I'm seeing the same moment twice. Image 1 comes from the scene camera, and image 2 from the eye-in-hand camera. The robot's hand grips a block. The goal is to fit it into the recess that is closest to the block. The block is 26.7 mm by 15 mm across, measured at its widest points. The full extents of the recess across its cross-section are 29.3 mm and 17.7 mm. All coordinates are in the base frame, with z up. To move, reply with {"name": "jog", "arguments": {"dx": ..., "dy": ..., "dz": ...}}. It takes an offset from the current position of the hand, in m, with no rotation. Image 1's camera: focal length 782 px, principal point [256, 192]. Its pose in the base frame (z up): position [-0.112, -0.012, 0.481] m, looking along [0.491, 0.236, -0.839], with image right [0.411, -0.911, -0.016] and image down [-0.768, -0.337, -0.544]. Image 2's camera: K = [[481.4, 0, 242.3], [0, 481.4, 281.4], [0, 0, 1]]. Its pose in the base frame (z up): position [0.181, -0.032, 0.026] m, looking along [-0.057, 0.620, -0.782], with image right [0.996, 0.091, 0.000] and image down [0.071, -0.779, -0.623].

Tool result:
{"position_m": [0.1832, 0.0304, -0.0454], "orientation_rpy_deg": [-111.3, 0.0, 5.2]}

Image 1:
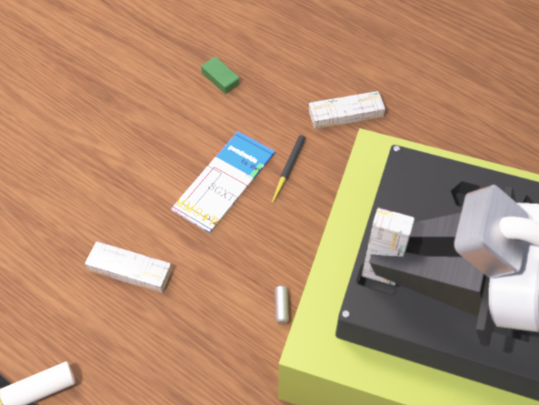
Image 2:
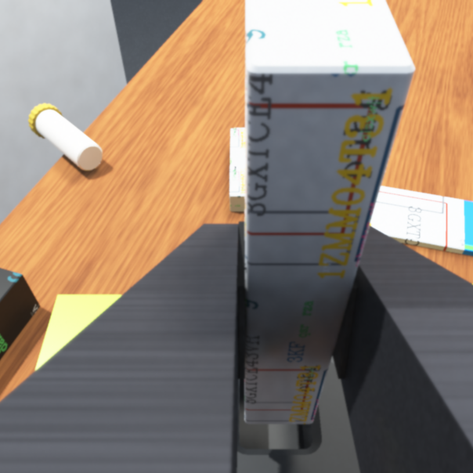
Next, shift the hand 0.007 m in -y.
{"name": "jog", "arguments": {"dx": 0.0000, "dy": -0.0070, "dz": 0.0000}}
